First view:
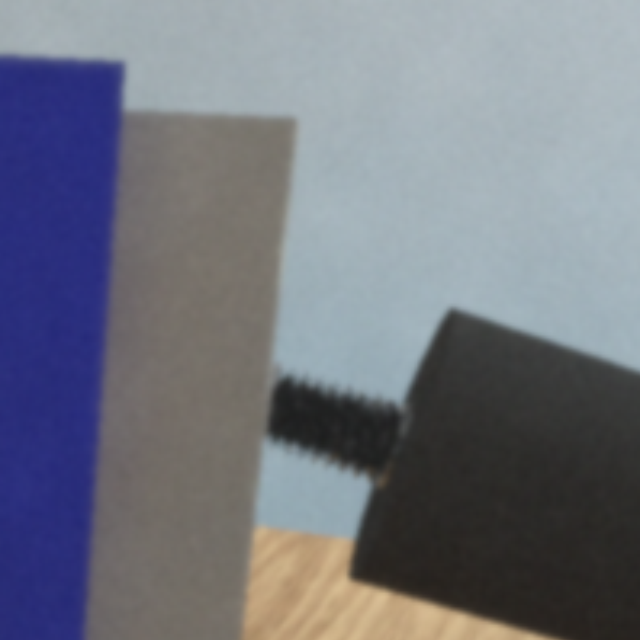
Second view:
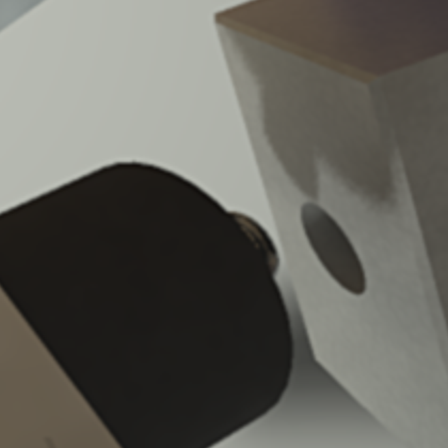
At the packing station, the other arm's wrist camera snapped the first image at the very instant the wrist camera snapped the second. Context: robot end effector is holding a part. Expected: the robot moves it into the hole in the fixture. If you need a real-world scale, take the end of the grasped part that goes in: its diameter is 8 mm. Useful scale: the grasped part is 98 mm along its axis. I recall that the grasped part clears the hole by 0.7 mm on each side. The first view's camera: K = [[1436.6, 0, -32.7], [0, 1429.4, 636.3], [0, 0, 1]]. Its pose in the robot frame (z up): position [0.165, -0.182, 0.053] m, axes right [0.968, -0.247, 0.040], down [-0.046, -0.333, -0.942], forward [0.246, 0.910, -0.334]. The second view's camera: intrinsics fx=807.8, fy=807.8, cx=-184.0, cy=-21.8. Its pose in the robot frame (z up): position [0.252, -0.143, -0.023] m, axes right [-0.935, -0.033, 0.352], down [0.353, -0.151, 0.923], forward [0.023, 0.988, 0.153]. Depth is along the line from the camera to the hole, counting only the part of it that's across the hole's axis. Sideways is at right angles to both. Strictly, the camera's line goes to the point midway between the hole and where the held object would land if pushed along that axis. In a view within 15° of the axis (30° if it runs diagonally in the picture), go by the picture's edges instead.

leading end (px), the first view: [261, 402]
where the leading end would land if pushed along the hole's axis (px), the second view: [311, 223]
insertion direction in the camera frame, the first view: [-0.97, 0.05, -0.25]
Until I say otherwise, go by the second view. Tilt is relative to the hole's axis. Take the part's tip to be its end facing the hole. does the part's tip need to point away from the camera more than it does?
no
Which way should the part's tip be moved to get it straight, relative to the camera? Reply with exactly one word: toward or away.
toward
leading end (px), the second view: [244, 247]
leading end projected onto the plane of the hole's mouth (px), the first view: [184, 403]
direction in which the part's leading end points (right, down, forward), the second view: [0.87, -0.16, 0.47]
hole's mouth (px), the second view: [331, 247]
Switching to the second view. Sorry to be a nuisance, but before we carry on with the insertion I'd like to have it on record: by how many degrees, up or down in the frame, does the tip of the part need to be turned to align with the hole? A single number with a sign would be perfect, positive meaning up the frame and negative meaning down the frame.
-5°
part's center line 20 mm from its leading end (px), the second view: [110, 316]
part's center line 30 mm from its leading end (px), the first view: [599, 510]
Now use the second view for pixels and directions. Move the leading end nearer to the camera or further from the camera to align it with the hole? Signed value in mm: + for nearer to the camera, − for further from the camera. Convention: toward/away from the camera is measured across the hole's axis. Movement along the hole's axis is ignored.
1.3
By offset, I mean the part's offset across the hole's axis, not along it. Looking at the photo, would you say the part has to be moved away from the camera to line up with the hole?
No
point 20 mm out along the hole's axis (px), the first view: [407, 391]
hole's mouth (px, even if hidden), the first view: [198, 392]
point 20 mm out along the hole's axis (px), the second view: [143, 314]
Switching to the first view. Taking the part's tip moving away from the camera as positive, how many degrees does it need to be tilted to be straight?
-26°
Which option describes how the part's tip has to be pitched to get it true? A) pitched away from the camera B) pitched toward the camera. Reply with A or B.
B
